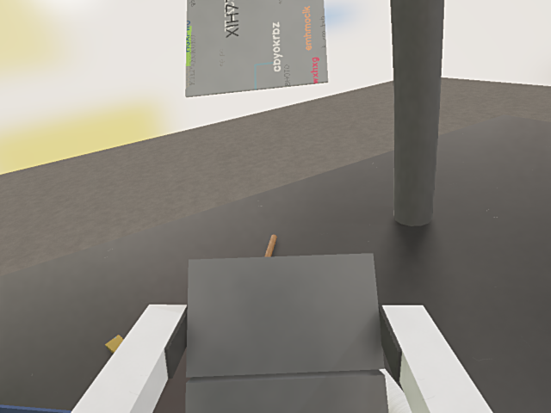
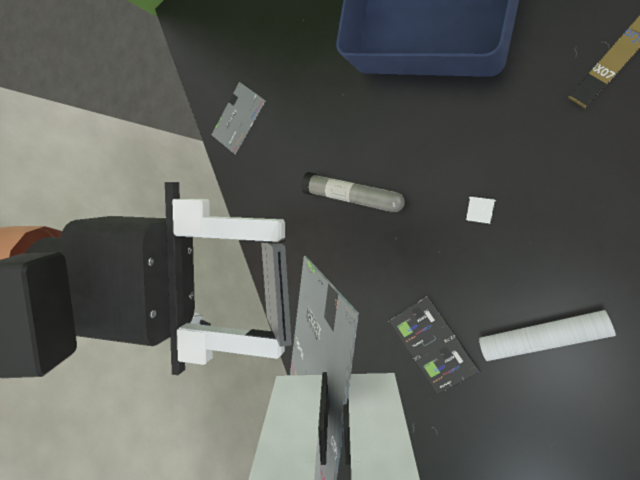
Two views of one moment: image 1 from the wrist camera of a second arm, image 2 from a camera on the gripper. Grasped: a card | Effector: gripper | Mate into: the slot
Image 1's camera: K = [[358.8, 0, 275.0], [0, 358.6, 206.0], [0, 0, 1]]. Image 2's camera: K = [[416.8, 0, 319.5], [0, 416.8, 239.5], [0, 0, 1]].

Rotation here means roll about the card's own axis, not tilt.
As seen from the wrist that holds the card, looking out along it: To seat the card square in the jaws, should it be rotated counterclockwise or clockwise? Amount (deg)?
10° counterclockwise
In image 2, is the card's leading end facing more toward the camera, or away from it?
Away
